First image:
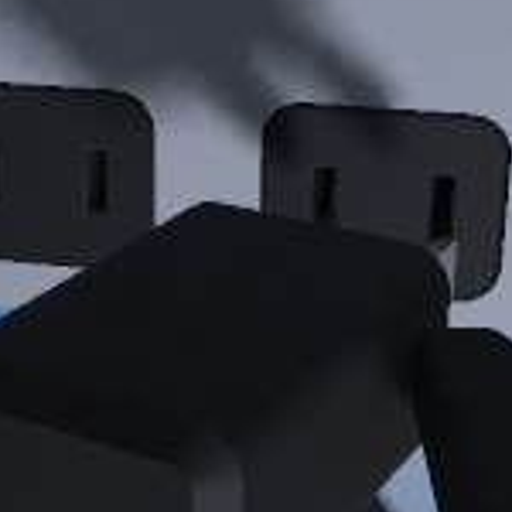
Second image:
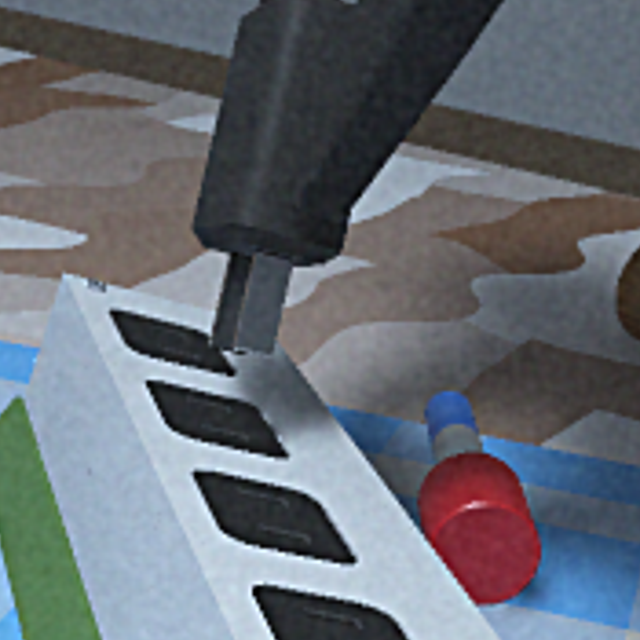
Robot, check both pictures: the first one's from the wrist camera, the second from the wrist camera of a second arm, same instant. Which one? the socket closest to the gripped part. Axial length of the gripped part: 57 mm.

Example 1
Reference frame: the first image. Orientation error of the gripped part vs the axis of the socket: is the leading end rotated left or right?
right
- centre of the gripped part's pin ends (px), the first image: (389, 254)
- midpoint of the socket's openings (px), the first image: (381, 203)
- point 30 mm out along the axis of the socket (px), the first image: (348, 317)
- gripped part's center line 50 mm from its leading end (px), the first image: (110, 475)
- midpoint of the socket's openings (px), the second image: (216, 418)
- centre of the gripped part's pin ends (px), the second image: (239, 352)
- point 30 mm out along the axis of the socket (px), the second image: (275, 247)
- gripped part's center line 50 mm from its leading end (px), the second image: (308, 51)
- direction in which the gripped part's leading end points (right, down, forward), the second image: [-0.22, 0.97, -0.06]
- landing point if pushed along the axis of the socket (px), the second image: (215, 422)
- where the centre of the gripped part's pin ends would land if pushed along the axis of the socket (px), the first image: (399, 212)

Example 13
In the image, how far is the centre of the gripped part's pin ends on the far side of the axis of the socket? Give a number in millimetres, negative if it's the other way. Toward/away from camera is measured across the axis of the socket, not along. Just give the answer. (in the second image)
-2.2

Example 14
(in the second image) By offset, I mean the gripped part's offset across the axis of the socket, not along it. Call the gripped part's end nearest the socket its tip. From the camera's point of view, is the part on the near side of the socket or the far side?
The near side.
